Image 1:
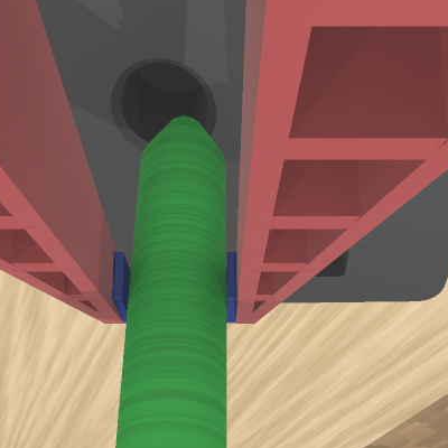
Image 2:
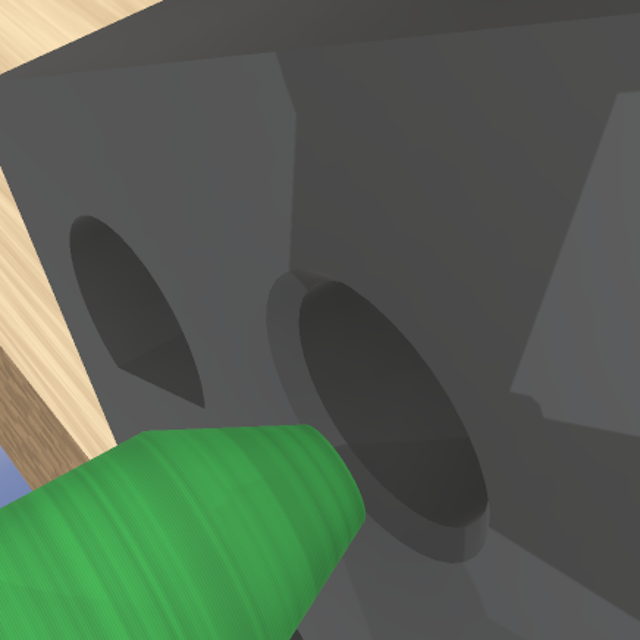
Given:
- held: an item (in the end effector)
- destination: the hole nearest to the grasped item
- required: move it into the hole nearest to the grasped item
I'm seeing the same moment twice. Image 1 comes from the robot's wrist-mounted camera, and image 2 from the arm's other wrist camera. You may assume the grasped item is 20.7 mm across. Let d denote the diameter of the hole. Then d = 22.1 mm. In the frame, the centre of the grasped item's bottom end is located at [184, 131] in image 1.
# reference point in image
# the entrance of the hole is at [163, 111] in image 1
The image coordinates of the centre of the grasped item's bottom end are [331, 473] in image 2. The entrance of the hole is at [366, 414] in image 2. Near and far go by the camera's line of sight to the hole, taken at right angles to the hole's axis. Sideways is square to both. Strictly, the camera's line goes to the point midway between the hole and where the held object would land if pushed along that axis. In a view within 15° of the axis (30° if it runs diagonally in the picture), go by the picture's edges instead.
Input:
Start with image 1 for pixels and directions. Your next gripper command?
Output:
Tilt the item's back end 3° left and 5° closer to the camera, pivoting on its leading end. Move the item 5.8 mm left and 2.3 mm closer to the camera. Then slide it straight in.

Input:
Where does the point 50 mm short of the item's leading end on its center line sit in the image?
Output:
[178, 295]

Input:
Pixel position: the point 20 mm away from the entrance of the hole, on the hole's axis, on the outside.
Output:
[156, 163]

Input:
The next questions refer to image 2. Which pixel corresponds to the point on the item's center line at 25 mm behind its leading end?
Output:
[71, 618]

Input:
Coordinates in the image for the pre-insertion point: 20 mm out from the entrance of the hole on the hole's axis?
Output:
[159, 535]

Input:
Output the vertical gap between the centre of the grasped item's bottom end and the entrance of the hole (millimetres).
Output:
3.0 mm

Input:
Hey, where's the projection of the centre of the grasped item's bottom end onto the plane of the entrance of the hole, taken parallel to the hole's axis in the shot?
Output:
[360, 456]

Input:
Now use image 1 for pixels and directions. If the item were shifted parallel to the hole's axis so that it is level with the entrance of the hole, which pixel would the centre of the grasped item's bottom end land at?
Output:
[185, 124]

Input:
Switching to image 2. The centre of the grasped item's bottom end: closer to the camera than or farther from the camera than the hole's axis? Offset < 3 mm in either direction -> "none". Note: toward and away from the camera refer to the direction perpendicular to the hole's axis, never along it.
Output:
farther

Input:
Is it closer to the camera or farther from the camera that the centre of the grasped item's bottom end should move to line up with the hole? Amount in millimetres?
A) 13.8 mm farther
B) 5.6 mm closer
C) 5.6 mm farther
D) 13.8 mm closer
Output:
B
